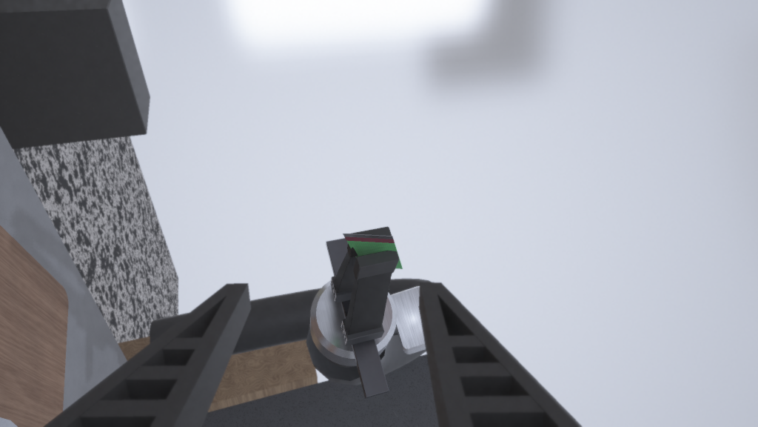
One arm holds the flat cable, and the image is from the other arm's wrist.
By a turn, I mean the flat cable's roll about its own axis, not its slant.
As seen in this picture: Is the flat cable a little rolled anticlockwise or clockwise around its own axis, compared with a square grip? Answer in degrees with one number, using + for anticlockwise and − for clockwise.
-22.8
